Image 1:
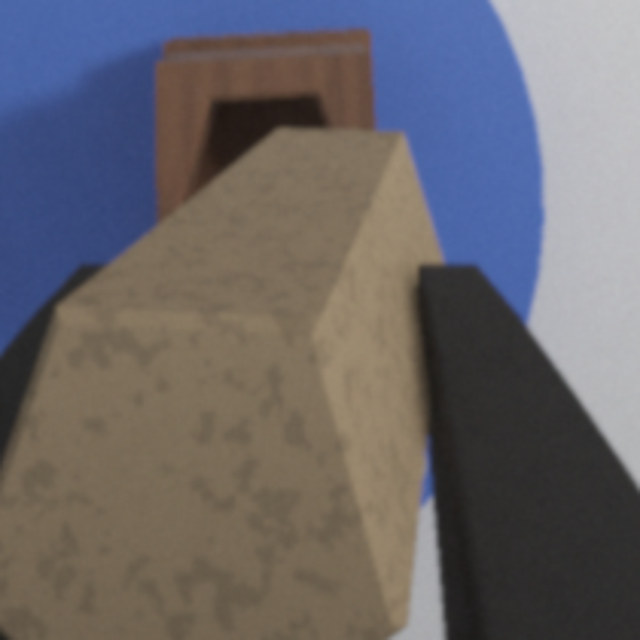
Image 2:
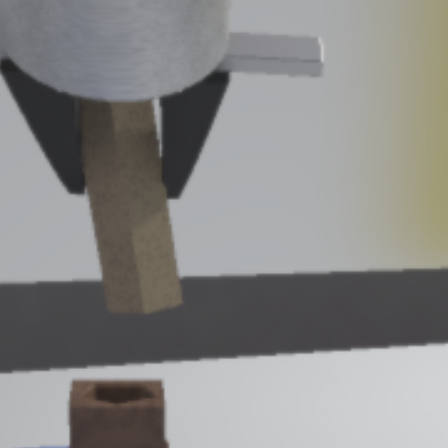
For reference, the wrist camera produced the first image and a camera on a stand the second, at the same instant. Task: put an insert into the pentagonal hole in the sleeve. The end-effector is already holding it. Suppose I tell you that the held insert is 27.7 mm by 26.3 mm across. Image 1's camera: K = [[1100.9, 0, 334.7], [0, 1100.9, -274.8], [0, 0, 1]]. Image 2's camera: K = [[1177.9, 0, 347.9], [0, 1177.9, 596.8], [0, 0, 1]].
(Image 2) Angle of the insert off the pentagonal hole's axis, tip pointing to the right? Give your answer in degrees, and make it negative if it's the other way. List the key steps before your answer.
Tip at (146, 306)
50 mm back along its center line: (123, 166)
If it were straight, that would be at (143, 165)
The difference has a component of 20.1 px to the left
At about 2.85 px/mm, that's 20.1 / 2.85 = 7.1 mm
Its rear end leans asin(7.1 / 50) = 8° that way, so its tip points to the right
Final answer: +8
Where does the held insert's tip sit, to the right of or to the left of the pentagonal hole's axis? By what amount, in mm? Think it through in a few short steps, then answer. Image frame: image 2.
Tip at (146, 306), pentagonal hole at (117, 392)
Gap along the axis ≈ 33.4 mm
Pushed straight in, it lands at (147, 393)
Its miss has a component of 30.2 px to the right
Scale that way ≈ 2.62 px/mm
Offset = 30.2 / 2.62 = 11.5 mm
Final answer: right, 11.5 mm
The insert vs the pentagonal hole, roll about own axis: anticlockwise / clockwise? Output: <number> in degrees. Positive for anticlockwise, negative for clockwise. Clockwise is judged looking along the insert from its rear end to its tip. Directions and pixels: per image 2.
-3
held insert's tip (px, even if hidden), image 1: (340, 221)
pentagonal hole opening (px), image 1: (265, 176)
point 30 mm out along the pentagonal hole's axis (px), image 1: (256, 215)
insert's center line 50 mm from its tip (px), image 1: (276, 342)
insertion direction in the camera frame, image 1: [-0.02, 0.22, 0.98]
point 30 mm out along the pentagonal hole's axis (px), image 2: (115, 314)
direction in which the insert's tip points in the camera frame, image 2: [0.08, 0.89, 0.45]
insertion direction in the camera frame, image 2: [-0.06, 0.90, 0.43]
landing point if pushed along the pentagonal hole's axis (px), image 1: (335, 176)
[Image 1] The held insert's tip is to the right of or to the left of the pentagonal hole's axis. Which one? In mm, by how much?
right, 11.5 mm
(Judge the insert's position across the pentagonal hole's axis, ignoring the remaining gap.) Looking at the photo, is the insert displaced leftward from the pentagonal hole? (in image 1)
No
